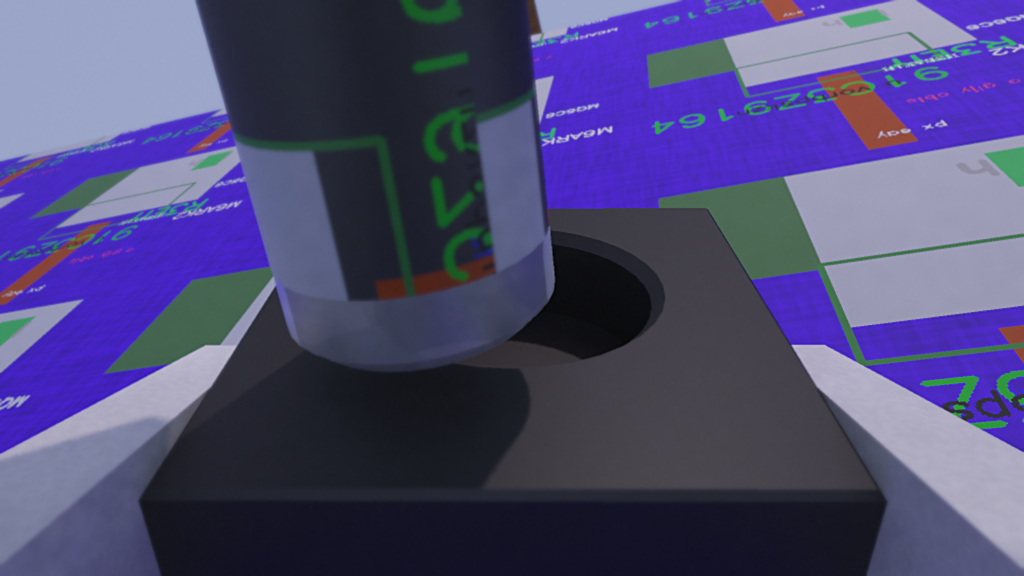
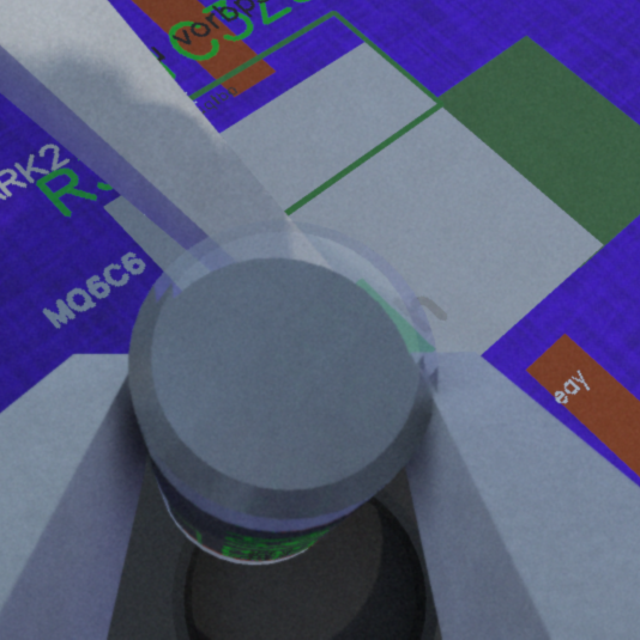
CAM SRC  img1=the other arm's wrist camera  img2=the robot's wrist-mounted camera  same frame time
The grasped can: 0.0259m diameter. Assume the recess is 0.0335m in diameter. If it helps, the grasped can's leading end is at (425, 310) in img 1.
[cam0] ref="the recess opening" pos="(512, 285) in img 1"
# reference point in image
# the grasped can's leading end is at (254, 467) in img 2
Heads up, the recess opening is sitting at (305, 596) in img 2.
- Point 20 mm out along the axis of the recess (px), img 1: (511, 122)
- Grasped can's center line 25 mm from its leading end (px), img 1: (376, 49)
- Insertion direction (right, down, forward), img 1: [0.01, 0.89, 0.45]
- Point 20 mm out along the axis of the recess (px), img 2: (309, 603)
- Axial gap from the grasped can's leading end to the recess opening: 5 mm
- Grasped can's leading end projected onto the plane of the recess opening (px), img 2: (255, 470)
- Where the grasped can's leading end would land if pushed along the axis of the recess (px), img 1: (428, 358)
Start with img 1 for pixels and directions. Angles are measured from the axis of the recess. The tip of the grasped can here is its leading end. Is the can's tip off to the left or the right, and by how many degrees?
The right, 6°
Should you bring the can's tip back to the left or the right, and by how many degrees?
The left, 6°
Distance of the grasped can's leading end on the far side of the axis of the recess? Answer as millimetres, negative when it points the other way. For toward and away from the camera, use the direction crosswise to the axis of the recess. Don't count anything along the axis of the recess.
-16
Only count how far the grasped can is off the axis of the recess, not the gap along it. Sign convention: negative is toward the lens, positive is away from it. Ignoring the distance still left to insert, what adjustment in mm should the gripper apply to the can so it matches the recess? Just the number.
16
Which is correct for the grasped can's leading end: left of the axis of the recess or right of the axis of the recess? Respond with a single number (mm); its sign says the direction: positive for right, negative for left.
-10
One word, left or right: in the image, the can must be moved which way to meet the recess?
right
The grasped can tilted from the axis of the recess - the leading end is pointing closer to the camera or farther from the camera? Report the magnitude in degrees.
Closer, 1°
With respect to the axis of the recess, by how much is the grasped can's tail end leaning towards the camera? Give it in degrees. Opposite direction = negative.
-1
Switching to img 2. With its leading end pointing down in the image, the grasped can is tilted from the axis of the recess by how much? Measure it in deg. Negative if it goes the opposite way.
4
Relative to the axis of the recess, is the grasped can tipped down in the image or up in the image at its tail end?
Up
